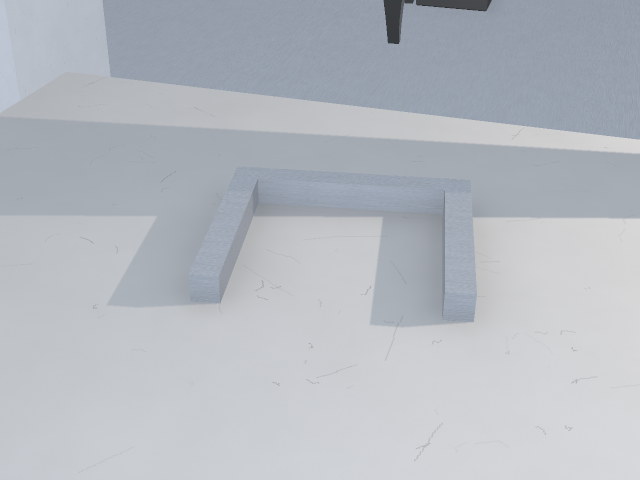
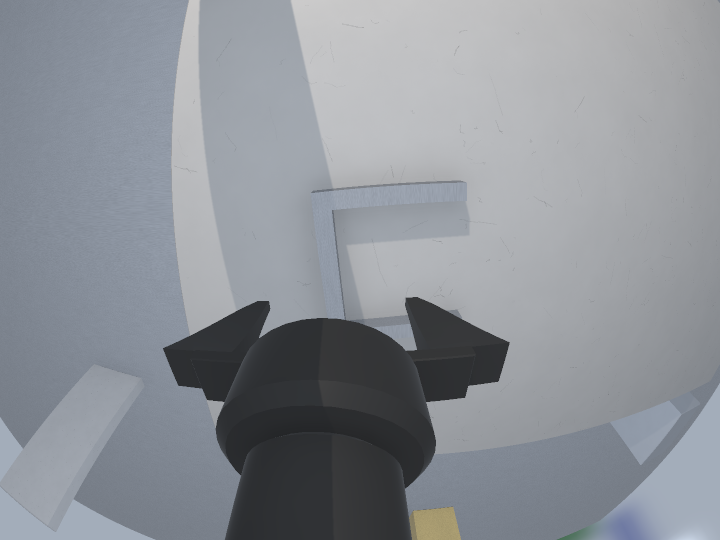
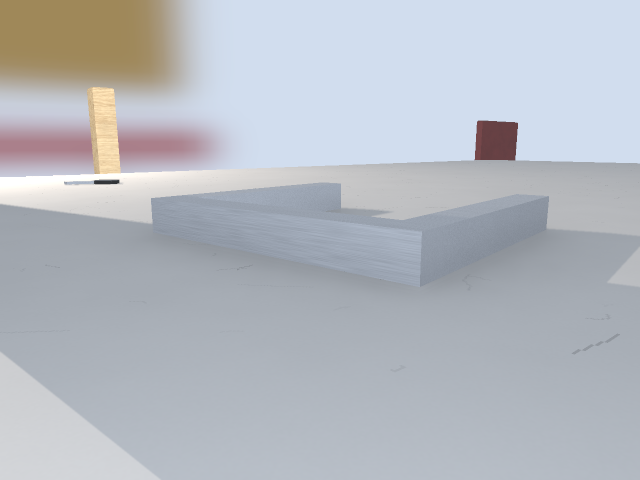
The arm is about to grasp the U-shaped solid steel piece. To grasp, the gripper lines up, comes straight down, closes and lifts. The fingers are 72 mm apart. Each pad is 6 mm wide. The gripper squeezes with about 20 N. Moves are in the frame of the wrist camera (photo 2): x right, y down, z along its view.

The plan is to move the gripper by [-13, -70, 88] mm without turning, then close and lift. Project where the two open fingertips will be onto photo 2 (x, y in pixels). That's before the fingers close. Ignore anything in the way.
[286, 208] and [373, 204]

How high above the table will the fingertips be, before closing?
10 mm

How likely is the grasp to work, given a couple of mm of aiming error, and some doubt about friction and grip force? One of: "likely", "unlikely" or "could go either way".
unlikely
